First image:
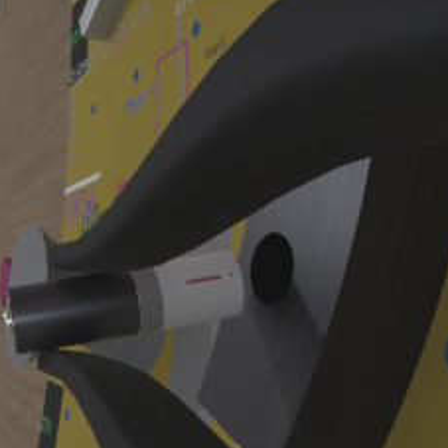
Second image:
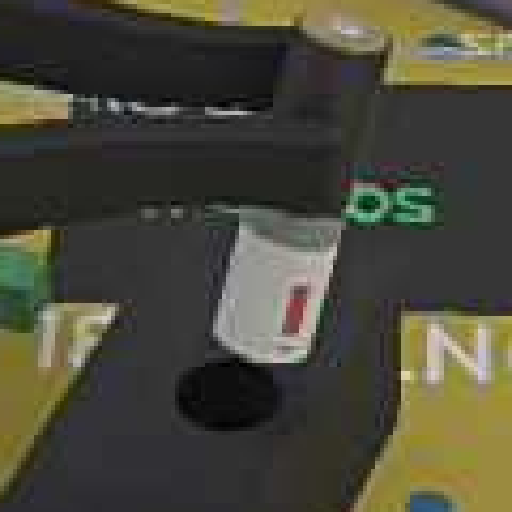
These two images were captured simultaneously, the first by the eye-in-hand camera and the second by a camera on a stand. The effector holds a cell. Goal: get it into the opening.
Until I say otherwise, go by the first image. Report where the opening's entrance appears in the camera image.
(271, 268)
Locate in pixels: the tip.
(232, 283)
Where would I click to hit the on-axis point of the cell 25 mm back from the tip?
(126, 302)
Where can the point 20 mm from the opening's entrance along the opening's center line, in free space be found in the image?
(197, 255)
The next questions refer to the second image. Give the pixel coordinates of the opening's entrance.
(228, 395)
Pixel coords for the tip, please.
(260, 340)
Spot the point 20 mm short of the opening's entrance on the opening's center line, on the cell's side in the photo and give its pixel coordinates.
(225, 292)
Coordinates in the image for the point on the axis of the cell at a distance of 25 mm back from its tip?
(301, 189)
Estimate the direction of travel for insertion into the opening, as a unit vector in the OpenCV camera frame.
[-0.01, 0.75, 0.66]
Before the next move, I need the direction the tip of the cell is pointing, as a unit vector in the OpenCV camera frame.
[-0.24, 0.87, 0.43]
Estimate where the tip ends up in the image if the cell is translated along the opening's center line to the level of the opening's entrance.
(261, 377)
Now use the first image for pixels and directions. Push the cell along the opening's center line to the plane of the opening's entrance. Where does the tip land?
(257, 287)
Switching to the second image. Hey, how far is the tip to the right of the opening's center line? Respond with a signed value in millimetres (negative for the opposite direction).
4.9
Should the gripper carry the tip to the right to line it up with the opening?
no
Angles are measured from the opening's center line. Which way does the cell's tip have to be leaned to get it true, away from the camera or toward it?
Away
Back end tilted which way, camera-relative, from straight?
Away from the camera.
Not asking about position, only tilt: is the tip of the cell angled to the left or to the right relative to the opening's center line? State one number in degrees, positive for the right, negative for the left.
-14
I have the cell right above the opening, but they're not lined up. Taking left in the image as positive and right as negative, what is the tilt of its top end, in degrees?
-14°
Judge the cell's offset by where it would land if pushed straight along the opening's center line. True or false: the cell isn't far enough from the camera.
False
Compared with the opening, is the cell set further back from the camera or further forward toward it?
Further back
